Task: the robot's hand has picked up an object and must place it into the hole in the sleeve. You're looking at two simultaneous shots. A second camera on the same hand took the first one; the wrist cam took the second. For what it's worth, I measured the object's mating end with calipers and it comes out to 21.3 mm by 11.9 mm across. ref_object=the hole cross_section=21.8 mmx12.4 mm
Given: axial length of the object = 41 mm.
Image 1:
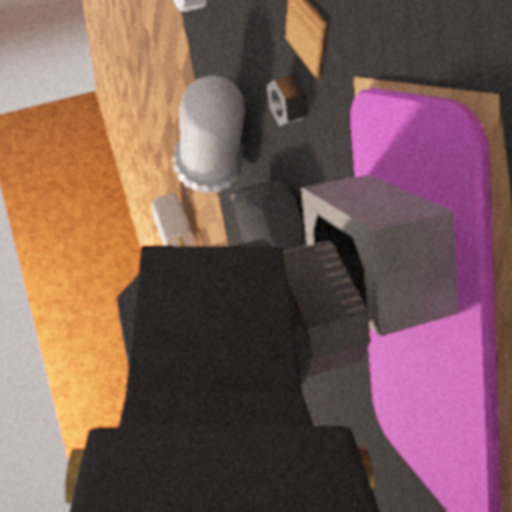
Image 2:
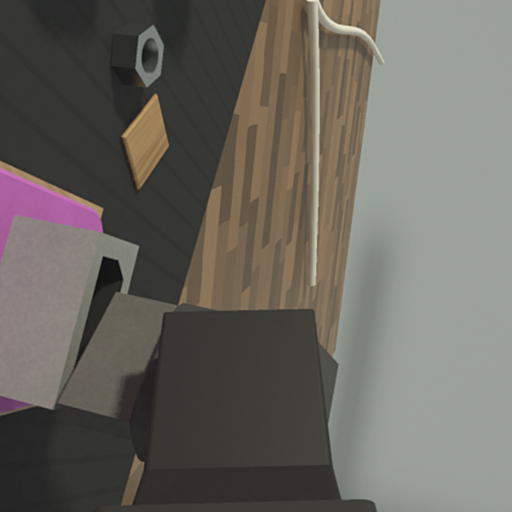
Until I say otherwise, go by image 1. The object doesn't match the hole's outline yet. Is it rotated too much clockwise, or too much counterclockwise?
It's rotated too much clockwise.

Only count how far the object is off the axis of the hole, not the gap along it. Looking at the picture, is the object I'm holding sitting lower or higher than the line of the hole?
lower

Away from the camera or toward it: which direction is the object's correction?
Away from the camera.

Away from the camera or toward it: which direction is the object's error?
Toward the camera.
